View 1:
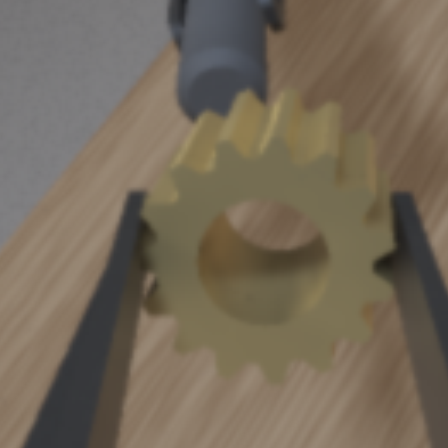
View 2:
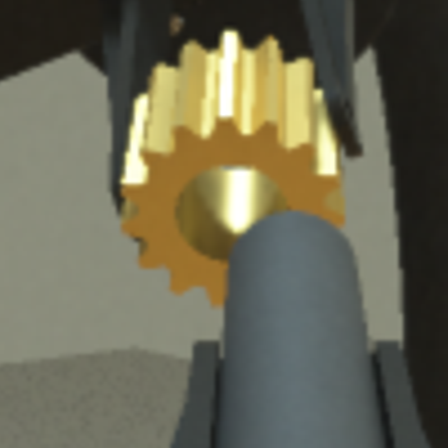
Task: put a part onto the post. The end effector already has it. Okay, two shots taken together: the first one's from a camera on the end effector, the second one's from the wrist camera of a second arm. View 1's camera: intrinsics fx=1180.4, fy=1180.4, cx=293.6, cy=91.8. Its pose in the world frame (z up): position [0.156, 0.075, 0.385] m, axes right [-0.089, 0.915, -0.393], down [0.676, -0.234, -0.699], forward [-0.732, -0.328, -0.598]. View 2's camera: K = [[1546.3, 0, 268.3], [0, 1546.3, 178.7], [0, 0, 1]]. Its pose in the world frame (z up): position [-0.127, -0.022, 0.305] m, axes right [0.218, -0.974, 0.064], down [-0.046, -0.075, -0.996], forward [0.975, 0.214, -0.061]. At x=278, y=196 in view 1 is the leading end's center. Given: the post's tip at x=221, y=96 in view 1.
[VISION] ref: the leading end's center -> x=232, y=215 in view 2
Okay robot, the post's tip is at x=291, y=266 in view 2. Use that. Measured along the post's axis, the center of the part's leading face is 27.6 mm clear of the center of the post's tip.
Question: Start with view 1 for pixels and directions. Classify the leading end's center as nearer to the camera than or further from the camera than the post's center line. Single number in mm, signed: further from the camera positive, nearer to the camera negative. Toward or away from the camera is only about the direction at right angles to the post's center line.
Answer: 0.7
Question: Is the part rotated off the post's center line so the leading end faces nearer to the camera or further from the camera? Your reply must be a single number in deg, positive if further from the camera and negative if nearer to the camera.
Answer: 12
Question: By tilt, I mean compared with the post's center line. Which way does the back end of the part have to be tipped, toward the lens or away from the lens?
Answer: Away from the lens
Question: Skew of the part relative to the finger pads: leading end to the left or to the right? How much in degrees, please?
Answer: right, 5 degrees
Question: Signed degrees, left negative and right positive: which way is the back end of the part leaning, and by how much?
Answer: -5°
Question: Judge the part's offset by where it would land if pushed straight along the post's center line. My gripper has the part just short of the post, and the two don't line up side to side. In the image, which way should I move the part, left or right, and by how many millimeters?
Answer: Left, 7.8 mm
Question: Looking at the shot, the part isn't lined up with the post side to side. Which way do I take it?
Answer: Left
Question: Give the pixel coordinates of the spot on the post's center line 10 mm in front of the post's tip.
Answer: x=219, y=127
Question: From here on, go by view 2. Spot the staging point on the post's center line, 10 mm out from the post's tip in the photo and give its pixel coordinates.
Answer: x=290, y=235
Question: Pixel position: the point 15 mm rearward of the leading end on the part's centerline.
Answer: x=235, y=155
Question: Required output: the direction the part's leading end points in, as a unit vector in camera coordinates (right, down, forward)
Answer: [-0.01, 0.50, -0.86]
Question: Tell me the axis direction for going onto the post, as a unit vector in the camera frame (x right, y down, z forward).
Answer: [0.00, 0.29, -0.96]
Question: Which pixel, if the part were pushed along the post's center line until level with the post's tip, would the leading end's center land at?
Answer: x=226, y=297
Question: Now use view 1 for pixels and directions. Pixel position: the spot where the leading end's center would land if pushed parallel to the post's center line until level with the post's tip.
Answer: x=275, y=101
